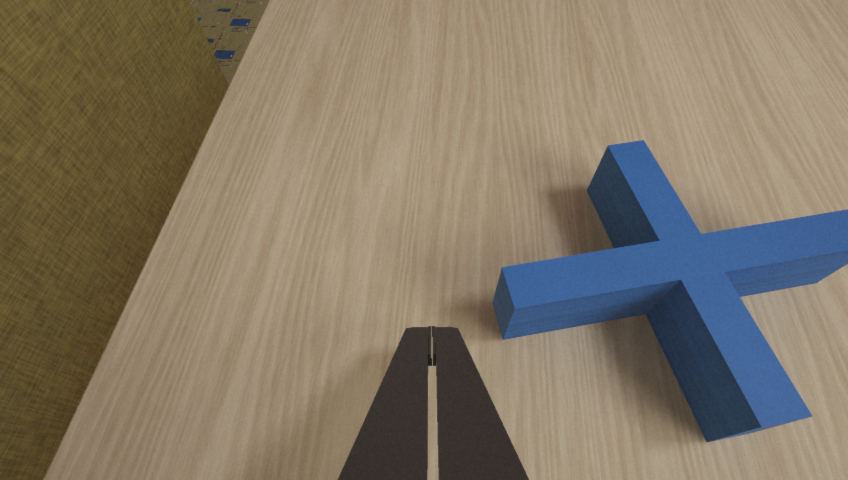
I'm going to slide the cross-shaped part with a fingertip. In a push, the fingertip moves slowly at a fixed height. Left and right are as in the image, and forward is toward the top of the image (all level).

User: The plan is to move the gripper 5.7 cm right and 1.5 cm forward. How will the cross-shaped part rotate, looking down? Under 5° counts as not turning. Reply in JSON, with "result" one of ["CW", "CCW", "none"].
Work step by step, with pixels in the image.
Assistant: The push goes from [431, 331] to [606, 287].
In the image, it goes mostly right.
The center of mass is at [671, 275]. Projected to the push's height, it's at [678, 268].
The push's line passes through the center of mass.
Pushing right, through the center of mass, slides it with almost no turn.
Answer: {"result": "none"}

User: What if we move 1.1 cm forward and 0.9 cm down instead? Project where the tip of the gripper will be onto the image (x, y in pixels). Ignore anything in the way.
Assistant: [431, 311]
